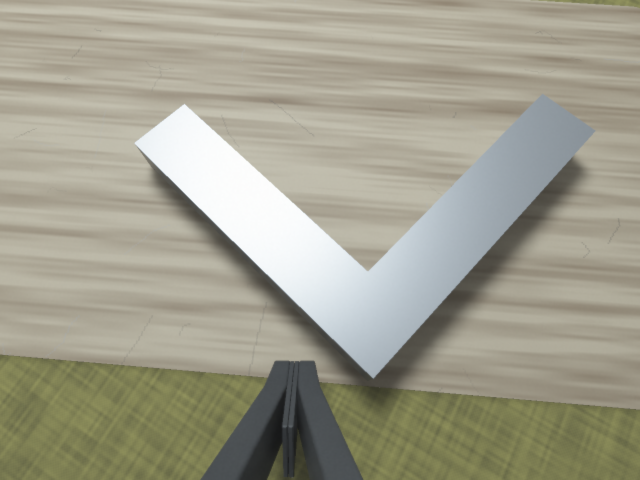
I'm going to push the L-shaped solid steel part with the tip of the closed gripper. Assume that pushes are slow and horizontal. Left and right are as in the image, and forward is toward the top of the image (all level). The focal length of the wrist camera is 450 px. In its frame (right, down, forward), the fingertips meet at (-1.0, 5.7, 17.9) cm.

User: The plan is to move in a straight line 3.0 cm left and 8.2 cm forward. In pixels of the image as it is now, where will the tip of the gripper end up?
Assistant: (232, 195)

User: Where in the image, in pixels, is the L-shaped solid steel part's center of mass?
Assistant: (367, 222)

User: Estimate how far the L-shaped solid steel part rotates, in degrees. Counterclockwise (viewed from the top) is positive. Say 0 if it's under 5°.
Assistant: -15
